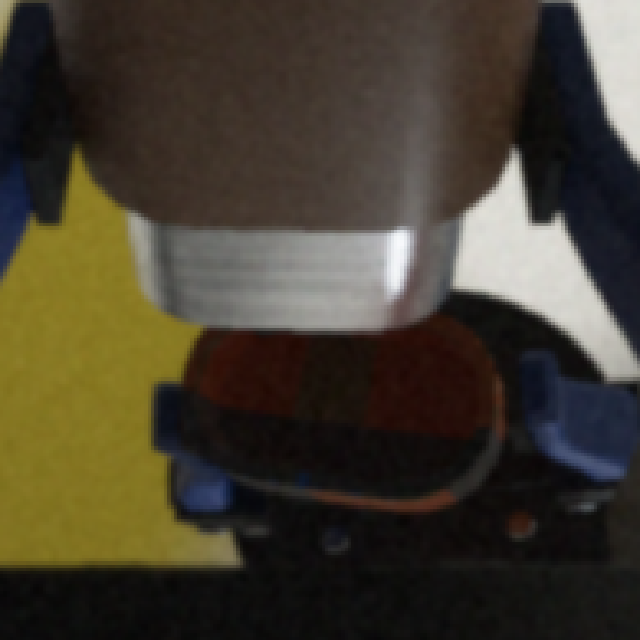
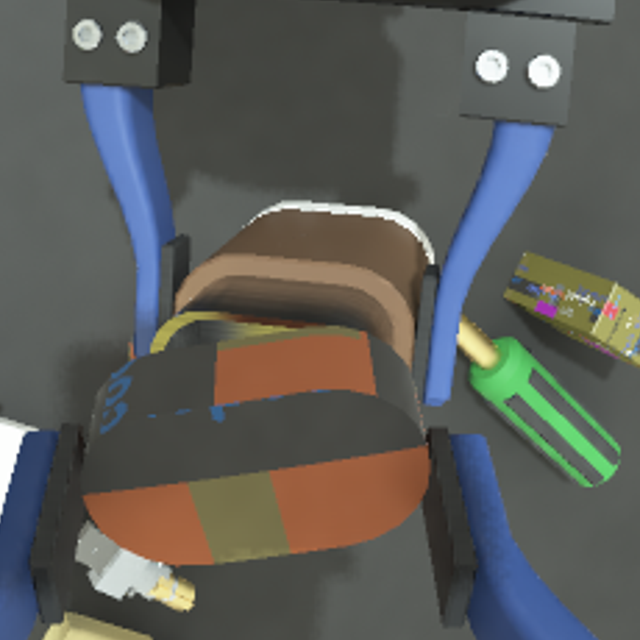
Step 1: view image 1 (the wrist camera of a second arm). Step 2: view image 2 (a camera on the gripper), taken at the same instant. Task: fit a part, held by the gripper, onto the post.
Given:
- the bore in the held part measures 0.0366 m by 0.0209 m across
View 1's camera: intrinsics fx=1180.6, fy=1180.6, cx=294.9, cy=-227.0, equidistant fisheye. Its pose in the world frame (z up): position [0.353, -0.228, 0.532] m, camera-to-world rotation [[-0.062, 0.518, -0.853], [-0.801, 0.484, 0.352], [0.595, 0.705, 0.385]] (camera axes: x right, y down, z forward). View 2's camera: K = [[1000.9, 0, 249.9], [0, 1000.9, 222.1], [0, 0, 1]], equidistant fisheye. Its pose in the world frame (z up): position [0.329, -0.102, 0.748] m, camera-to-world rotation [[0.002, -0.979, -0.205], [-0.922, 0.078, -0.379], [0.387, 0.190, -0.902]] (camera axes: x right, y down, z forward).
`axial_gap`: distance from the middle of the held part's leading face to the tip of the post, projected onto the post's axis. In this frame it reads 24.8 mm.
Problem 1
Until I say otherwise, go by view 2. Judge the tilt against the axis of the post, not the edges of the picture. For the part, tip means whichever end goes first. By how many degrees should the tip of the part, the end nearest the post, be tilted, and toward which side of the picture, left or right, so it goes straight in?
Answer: 12.7° to the right

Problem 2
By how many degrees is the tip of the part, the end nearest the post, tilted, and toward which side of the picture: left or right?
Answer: 12.7° to the left

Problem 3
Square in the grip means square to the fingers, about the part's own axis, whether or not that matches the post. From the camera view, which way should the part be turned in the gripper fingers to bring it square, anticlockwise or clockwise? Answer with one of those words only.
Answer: clockwise

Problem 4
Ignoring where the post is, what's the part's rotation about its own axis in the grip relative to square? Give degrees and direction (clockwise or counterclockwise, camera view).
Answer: 11.8° counterclockwise

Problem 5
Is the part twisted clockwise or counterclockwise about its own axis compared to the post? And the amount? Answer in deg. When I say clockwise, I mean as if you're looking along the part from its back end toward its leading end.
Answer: Counterclockwise, 11.8°

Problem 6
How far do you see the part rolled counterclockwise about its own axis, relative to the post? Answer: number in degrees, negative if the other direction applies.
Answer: 11.8

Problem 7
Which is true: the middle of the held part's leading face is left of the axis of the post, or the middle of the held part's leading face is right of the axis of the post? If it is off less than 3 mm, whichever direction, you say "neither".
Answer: Right

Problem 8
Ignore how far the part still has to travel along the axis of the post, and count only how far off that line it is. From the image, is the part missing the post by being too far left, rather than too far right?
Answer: No

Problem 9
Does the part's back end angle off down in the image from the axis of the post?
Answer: Yes

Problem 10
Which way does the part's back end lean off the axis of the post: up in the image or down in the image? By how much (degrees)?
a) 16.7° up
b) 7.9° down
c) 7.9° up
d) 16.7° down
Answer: d

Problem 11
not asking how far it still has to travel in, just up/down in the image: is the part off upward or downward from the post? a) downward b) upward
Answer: b

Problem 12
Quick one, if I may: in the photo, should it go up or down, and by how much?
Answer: Down, 5 mm

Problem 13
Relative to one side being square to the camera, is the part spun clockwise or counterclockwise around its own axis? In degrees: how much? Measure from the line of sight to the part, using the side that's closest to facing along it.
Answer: Counterclockwise, 11.8°

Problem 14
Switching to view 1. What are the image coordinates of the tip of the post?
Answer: [295, 254]

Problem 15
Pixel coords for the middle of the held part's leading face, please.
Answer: [333, 395]

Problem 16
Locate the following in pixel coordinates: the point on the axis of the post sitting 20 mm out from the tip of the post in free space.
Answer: [295, 344]

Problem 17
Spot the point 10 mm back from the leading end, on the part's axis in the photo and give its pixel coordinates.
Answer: [349, 410]

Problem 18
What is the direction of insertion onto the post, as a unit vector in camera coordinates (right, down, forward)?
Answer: [0.00, -0.85, -0.52]

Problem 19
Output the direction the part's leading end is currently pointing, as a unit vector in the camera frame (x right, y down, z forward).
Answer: [-0.24, -0.65, -0.72]

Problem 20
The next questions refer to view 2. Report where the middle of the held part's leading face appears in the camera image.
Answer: [254, 417]

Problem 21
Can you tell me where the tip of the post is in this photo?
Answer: [260, 380]

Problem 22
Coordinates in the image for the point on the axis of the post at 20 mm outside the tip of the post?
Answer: [226, 432]

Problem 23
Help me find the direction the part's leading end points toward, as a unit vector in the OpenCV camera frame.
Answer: [0.01, -0.48, 0.88]

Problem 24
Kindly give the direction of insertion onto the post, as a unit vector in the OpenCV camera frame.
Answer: [0.24, -0.20, 0.95]

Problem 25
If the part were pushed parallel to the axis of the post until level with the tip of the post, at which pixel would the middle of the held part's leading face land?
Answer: [293, 354]

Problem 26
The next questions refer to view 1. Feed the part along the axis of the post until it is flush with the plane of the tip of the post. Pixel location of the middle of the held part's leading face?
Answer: [338, 289]

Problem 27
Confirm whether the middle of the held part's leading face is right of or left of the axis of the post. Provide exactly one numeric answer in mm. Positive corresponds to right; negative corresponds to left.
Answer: 5

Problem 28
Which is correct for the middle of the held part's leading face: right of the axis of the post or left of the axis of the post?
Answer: Right
